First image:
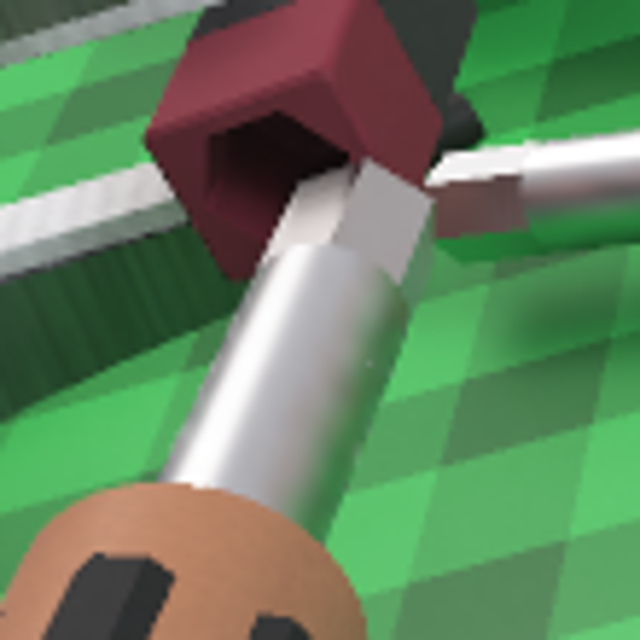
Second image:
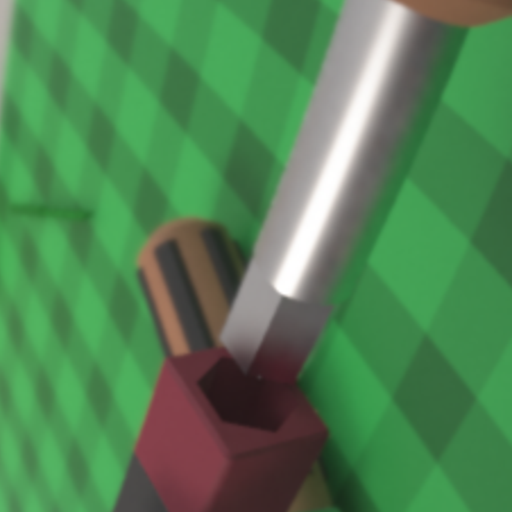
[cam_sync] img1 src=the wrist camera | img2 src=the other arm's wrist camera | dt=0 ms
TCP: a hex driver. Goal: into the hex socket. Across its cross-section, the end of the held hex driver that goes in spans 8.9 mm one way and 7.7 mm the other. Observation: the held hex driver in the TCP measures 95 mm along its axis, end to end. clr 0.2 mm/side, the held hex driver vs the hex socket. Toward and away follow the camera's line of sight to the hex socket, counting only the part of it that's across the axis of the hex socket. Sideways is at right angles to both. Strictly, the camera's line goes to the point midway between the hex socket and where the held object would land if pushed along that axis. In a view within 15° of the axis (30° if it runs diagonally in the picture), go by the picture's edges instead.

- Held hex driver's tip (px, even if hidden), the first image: (368, 219)
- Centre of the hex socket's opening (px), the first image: (277, 180)
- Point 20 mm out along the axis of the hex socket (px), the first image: (204, 365)
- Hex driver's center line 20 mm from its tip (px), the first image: (284, 413)
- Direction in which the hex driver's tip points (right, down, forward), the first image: [0.02, -0.52, 0.85]
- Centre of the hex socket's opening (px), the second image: (248, 393)
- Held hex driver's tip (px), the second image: (265, 352)
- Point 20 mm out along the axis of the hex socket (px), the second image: (325, 195)
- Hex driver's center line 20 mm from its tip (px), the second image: (347, 168)
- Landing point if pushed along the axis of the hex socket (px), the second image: (264, 355)
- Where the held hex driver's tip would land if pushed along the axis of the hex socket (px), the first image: (369, 216)

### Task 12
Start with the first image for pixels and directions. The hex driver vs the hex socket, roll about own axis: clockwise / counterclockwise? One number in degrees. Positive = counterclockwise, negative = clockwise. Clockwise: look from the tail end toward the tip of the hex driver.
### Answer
2

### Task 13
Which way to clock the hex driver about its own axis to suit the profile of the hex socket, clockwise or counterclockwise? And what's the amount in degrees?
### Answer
Clockwise, 2 deg

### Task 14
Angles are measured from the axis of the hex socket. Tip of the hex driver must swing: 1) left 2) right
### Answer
1

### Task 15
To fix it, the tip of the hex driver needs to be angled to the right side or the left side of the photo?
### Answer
It needs to be angled to the left side.

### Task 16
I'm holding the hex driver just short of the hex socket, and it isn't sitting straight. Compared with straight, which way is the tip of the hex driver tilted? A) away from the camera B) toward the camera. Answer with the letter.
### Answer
B

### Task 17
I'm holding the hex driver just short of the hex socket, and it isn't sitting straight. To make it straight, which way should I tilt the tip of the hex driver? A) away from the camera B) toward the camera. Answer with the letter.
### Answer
A

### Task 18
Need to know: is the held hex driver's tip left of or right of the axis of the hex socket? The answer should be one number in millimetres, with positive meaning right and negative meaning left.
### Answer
5.5

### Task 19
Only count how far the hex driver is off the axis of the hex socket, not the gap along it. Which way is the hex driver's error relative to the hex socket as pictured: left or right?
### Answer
Right

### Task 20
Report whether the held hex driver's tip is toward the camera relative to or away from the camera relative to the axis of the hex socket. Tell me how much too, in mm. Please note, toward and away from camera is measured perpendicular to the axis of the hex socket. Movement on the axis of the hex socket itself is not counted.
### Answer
Away, 0.2 mm

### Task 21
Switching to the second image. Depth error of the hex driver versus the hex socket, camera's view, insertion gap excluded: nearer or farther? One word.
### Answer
farther

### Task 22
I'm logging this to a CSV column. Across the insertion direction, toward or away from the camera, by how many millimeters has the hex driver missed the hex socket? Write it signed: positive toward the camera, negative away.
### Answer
-5.5

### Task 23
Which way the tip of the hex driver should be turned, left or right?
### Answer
It should be turned to the right.
